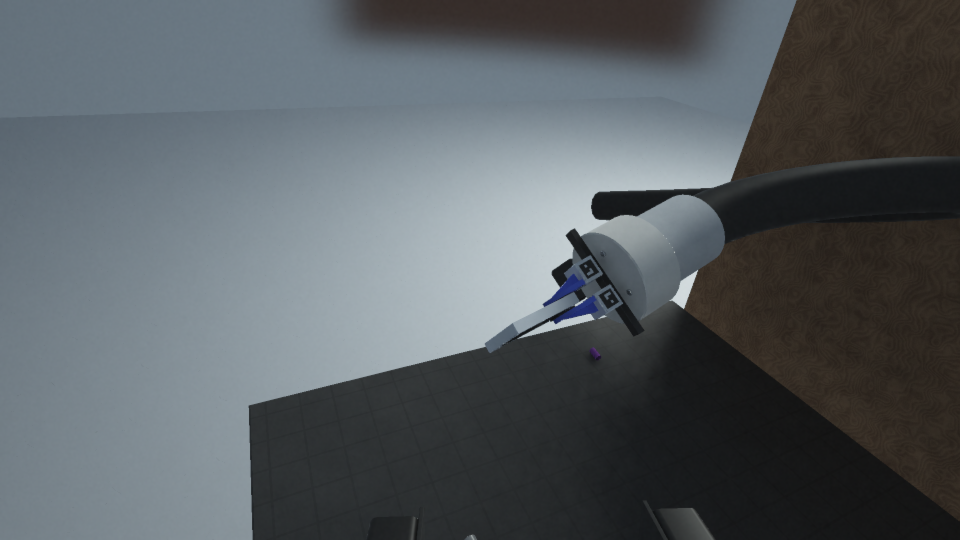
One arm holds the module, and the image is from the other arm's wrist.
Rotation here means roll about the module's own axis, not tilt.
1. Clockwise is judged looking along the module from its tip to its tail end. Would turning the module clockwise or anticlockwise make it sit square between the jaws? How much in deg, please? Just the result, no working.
0 deg
